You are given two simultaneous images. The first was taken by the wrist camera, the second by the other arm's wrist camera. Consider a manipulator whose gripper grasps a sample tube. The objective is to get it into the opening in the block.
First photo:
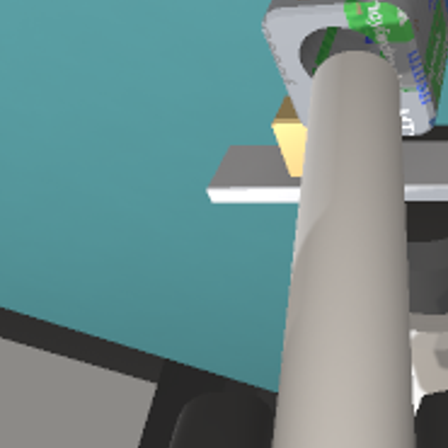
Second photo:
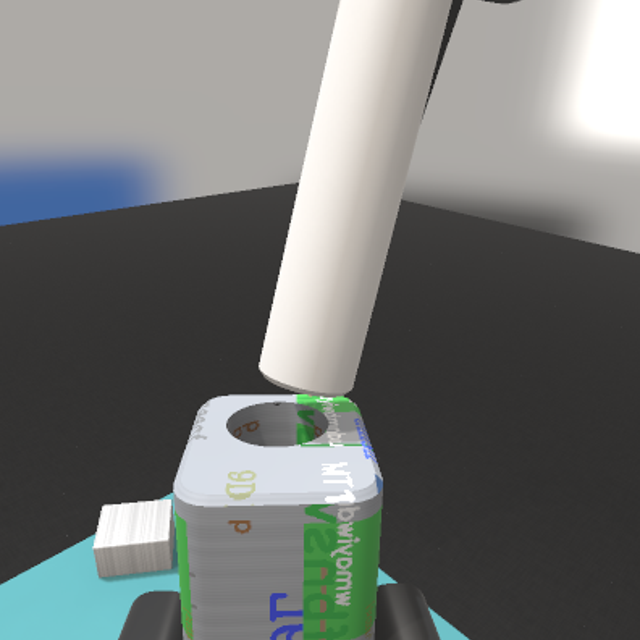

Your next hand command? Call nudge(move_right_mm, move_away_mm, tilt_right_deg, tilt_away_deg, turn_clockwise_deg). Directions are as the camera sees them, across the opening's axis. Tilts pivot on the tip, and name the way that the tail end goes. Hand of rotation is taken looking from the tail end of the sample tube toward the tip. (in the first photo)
nudge(-3.9, 2.8, -9, 10, 0)
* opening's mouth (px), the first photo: (342, 61)
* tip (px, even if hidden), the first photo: (356, 83)
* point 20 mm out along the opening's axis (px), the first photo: (317, 135)
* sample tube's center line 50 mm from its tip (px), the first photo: (349, 301)
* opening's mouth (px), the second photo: (277, 422)
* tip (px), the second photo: (304, 381)
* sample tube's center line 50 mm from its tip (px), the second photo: (376, 83)
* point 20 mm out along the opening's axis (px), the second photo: (277, 312)
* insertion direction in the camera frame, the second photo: [-0.02, 0.96, 0.29]
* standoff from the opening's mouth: 7.5 mm
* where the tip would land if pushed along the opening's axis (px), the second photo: (304, 420)
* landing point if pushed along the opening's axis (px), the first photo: (364, 57)
